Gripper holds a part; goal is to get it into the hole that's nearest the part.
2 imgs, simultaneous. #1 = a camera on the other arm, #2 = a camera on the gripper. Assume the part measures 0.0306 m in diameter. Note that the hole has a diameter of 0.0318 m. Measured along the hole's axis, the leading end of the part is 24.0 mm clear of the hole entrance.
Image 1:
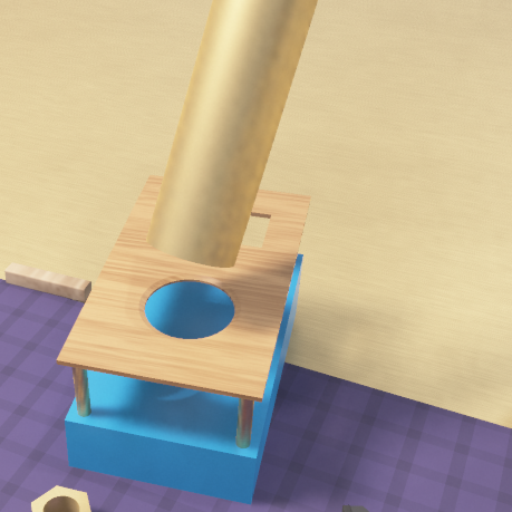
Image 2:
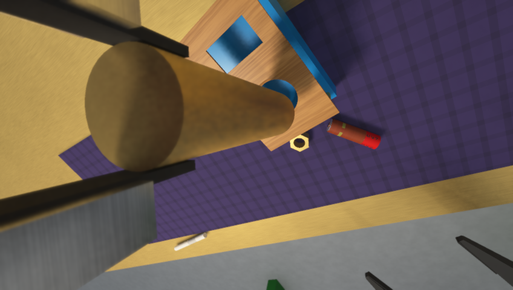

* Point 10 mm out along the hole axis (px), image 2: (275, 105)
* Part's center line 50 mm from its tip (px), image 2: (246, 113)
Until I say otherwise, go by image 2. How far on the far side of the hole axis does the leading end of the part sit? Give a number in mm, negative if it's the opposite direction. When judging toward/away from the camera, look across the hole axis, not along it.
0.0
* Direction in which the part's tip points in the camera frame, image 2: [0.34, -0.11, 0.93]
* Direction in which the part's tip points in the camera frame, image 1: [-0.27, 0.92, 0.30]
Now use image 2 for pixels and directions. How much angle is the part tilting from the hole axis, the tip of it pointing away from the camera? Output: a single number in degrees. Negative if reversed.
+26
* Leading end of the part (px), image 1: (190, 251)
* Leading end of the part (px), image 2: (273, 114)
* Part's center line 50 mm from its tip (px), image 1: (235, 100)
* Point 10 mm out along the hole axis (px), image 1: (189, 284)
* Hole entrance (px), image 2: (277, 99)
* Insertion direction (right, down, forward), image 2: [0.19, -0.58, 0.79]
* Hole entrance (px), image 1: (189, 306)
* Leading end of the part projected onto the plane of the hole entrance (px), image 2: (277, 99)
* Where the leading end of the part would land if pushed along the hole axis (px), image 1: (189, 306)
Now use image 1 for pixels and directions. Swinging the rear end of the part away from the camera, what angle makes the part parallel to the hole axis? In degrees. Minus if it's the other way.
-26
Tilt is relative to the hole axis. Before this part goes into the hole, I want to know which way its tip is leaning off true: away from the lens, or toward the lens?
Toward the lens
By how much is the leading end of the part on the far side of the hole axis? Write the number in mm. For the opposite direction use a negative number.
0.0
